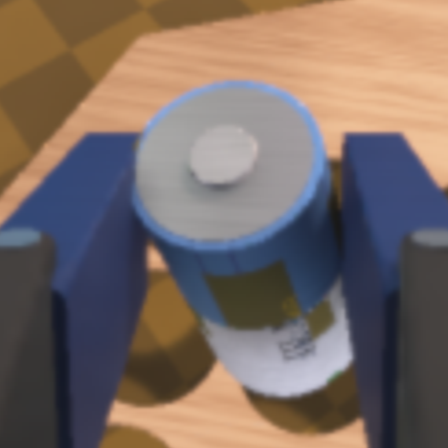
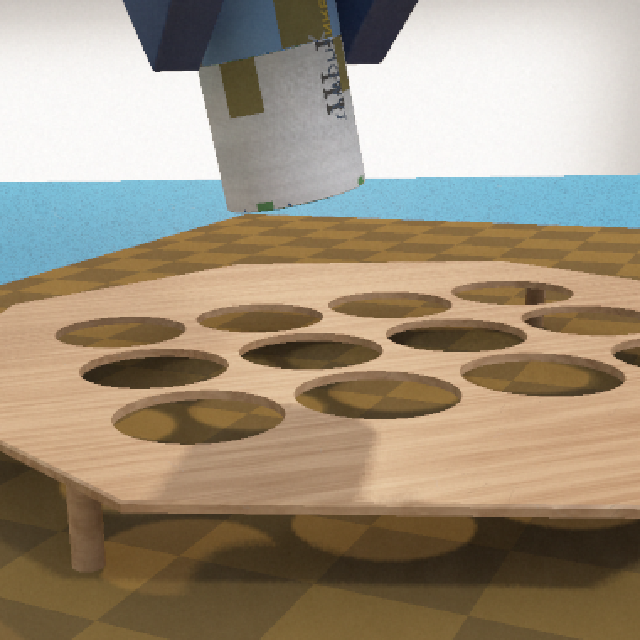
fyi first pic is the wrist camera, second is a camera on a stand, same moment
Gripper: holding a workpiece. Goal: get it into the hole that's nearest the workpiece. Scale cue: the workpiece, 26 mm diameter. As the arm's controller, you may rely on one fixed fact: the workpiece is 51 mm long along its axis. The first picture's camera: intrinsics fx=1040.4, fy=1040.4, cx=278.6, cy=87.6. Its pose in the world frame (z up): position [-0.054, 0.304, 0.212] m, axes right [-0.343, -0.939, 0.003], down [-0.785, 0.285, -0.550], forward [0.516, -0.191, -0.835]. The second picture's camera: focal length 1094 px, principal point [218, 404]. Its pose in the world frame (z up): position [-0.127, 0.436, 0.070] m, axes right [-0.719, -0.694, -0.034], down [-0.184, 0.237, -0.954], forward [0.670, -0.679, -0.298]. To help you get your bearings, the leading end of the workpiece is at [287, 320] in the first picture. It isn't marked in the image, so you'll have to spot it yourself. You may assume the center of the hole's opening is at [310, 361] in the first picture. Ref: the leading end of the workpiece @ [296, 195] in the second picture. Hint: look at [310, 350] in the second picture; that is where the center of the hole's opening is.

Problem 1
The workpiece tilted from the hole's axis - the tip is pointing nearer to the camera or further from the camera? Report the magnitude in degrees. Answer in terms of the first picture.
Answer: Nearer, 2.6°
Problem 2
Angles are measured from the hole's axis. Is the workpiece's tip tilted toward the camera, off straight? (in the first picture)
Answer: Yes.
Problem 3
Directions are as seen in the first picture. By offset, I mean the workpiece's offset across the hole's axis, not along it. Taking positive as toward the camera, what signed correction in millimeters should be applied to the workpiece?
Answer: -3.8 mm
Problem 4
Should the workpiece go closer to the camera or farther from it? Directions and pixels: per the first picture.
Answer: Farther
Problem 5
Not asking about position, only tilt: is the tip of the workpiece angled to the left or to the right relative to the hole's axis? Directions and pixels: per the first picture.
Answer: Right
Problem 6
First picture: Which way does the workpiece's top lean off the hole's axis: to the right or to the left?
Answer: Left
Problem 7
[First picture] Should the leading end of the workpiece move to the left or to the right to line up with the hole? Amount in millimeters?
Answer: Right, 4.5 mm
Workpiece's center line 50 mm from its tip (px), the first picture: [223, 160]
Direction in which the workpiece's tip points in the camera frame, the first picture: [0.17, 0.59, 0.79]
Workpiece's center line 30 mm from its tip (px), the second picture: [263, 27]
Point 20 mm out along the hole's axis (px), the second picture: [309, 249]
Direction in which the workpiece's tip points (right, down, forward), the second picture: [0.21, 0.92, 0.32]
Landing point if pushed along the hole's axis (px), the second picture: [298, 357]
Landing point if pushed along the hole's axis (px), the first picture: [285, 378]
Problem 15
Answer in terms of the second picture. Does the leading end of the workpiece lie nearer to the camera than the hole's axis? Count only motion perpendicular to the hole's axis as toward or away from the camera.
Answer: Yes
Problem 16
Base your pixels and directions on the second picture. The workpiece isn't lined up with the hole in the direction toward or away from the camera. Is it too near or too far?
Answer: Too near
